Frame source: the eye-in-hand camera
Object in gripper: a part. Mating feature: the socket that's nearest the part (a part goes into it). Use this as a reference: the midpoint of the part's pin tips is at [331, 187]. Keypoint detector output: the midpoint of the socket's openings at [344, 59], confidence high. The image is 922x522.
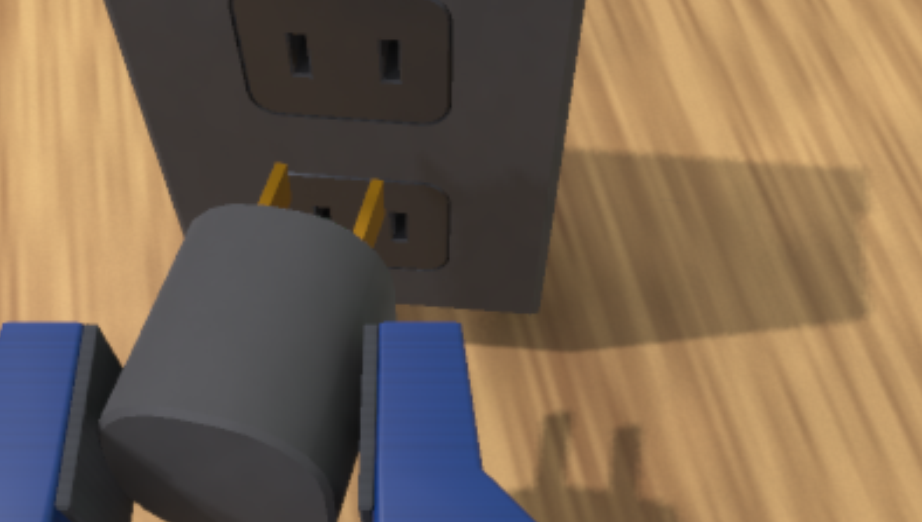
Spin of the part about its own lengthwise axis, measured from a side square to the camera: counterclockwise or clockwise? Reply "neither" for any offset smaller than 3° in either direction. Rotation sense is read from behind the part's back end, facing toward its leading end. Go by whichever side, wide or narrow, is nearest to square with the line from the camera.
counterclockwise

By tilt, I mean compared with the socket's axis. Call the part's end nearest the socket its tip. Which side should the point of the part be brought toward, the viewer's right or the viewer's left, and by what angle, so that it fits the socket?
The viewer's left, 7.9°

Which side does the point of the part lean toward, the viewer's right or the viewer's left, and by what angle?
The viewer's right, 7.9°

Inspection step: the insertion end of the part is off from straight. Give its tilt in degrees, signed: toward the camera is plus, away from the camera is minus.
-3.2°

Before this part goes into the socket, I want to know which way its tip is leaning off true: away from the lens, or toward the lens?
Away from the lens

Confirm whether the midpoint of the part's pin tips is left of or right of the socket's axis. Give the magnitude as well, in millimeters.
1 mm right

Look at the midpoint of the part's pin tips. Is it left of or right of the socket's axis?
right

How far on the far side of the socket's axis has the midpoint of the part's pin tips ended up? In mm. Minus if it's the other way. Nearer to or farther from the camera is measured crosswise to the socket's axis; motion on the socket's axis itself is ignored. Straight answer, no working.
1

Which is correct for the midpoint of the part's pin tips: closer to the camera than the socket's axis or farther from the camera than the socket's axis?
farther

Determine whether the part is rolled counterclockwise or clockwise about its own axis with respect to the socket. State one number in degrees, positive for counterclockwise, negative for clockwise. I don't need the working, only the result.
0.0
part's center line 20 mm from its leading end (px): [287, 304]
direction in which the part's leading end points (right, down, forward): [0.21, -0.82, 0.54]
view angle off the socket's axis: 44.6°
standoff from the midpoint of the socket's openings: 21 mm
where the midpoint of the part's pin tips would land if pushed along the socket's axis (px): [353, 68]
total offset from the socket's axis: 2 mm
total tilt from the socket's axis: 8.6°
